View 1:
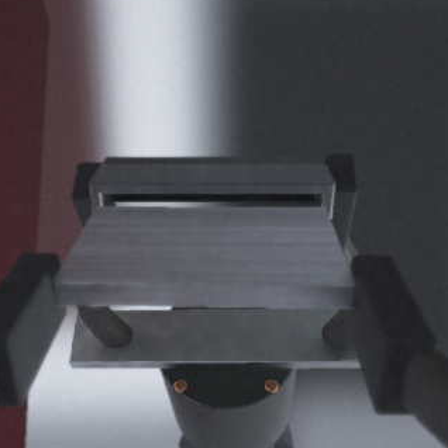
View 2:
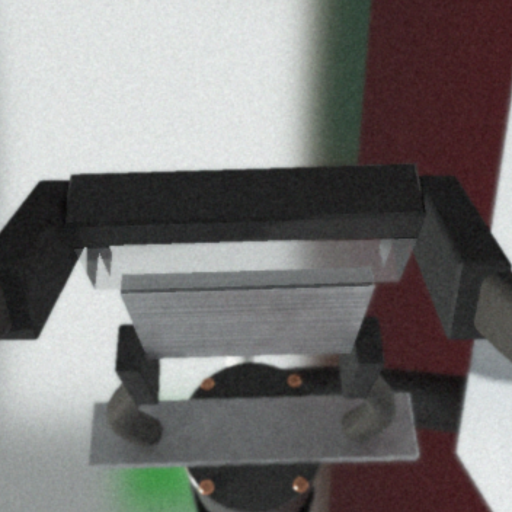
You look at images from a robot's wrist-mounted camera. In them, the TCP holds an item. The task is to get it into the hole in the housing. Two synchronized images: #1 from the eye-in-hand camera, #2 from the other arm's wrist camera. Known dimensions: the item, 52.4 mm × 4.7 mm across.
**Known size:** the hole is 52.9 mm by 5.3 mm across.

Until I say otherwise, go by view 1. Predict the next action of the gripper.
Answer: It's lined up and straight, so push it straight in.
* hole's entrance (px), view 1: (210, 205)
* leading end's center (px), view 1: (209, 216)
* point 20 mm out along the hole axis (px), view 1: (207, 236)
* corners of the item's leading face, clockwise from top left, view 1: (96, 206), (325, 207), (323, 226), (98, 225)
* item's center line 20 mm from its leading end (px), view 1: (206, 251)
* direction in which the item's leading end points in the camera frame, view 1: [0.05, -0.51, 0.86]
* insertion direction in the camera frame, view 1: [0.05, -0.51, 0.86]
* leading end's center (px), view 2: (246, 280)
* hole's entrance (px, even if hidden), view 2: (246, 262)
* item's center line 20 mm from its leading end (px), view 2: (248, 318)
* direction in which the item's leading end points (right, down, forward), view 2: [-0.02, -0.51, -0.86]
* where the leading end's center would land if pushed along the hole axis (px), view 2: (246, 262)
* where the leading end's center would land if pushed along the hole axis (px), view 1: (210, 205)
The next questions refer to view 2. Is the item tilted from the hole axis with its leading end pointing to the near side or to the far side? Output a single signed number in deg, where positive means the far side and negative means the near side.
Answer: 0.0
